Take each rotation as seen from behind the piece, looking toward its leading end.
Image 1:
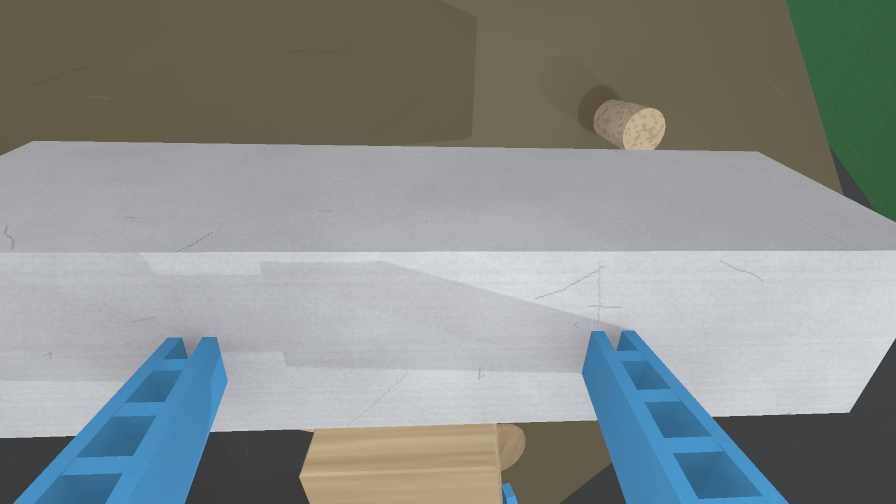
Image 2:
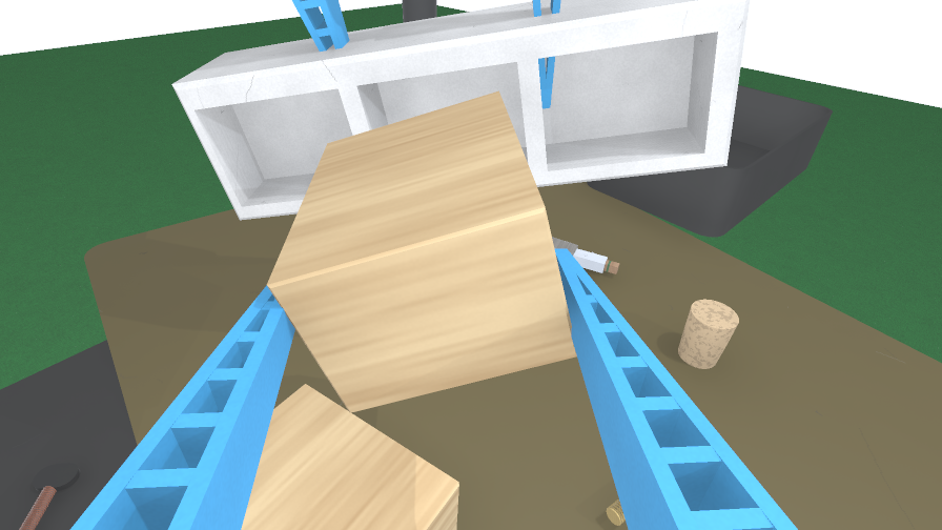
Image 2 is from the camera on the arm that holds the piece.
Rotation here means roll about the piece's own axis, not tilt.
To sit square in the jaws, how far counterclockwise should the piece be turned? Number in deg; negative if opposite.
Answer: -17.4
